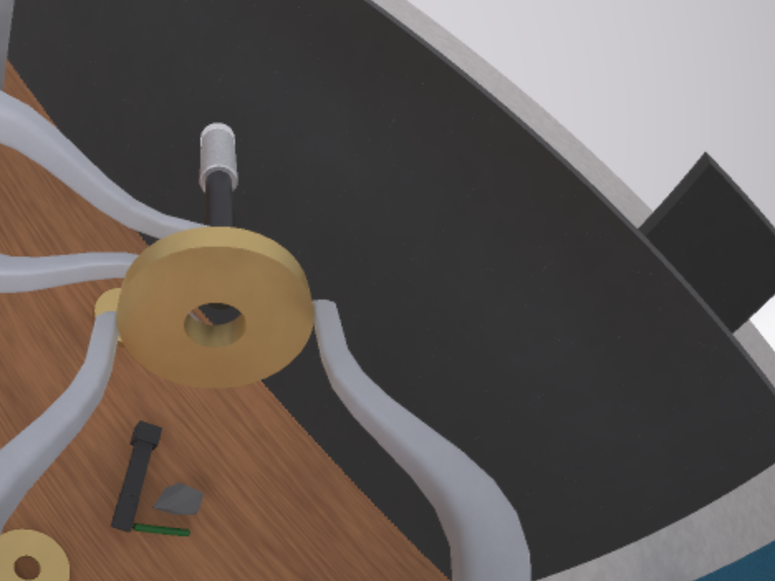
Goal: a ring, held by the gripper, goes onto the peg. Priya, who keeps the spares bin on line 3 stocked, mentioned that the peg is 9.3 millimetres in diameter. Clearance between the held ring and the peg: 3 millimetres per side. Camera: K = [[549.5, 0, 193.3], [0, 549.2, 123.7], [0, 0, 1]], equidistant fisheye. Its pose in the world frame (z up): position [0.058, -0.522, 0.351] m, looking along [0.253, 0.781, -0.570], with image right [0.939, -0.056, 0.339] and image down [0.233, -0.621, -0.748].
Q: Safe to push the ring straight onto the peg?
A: Yes. It's lined up and straight, so push it straight on.

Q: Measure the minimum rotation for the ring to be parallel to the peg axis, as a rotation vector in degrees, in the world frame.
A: [0, 0, 0]

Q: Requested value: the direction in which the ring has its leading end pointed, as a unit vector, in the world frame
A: [0.17, 0.96, -0.23]

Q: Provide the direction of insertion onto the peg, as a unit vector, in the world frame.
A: [0.17, 0.96, -0.23]

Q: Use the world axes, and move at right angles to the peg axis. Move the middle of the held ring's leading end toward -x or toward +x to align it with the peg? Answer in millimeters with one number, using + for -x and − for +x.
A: -1.4
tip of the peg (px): (221, 296)
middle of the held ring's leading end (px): (215, 303)
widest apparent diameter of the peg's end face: 36 px
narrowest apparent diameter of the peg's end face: 27 px
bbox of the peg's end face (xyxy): [203, 282, 239, 309]
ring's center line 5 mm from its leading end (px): (215, 316)
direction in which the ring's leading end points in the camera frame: [0.03, -0.38, 0.92]
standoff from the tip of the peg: 2.8 mm
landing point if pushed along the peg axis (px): (215, 296)
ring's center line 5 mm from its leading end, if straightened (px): (215, 316)
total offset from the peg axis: 1.6 mm
